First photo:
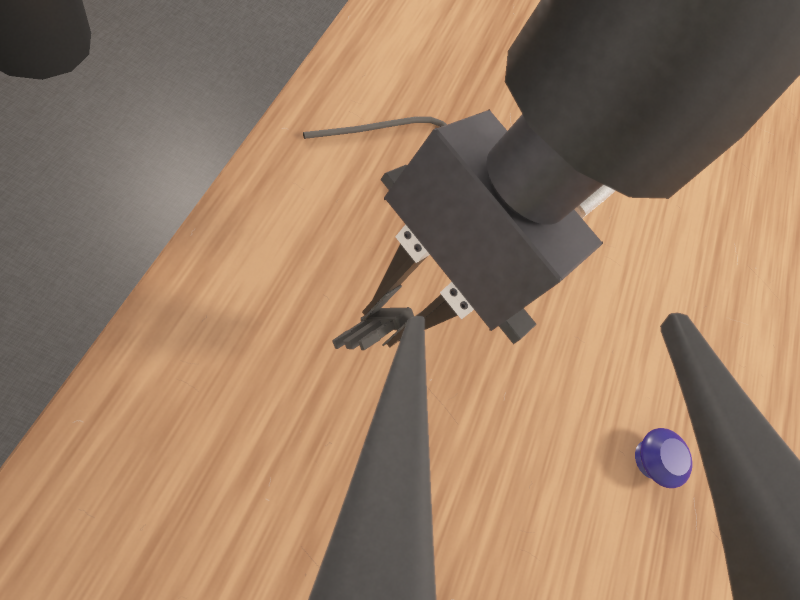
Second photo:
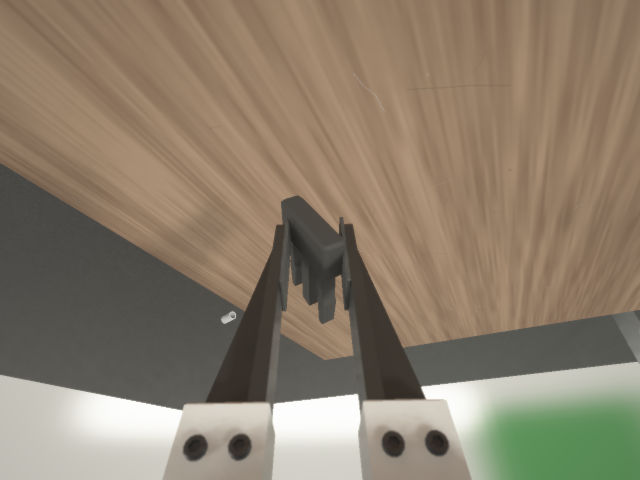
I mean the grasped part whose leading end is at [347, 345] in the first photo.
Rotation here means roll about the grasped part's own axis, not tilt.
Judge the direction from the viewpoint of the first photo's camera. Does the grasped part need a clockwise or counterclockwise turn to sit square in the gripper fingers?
Counterclockwise

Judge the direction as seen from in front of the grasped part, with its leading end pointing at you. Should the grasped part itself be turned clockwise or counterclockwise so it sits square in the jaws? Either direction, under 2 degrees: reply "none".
Counterclockwise

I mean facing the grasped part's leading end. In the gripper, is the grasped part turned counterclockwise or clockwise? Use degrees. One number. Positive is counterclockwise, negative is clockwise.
-29

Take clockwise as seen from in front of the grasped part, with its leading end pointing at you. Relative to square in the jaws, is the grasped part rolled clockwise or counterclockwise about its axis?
Clockwise
